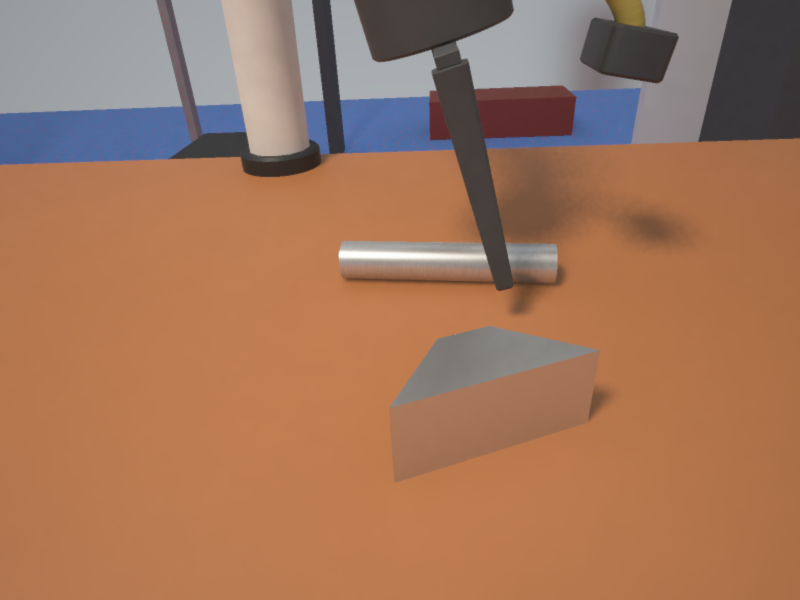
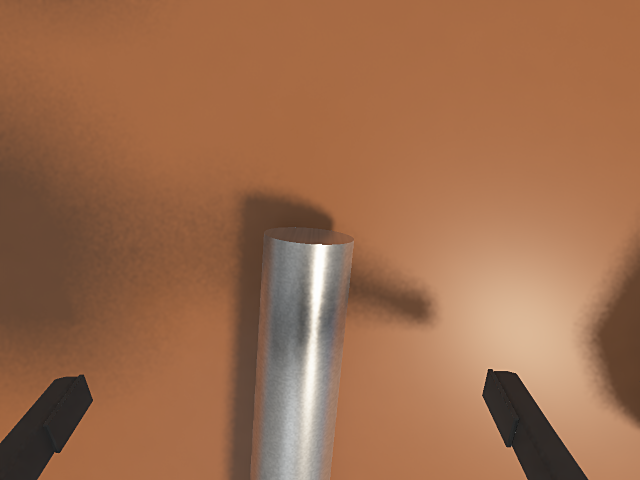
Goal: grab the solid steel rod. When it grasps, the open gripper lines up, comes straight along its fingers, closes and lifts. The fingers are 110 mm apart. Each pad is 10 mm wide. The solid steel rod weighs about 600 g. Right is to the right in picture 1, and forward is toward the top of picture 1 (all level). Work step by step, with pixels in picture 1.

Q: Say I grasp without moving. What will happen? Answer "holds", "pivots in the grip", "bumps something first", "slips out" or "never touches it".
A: Open fingertips: (504, 284) and (485, 211)
Their height above the table: 26 mm
Way in: clear.
The fingers overlap it by 2 mm from their tips.
They meet a corner or a slope.
That's too steep for friction to hold.
Answer: slips out
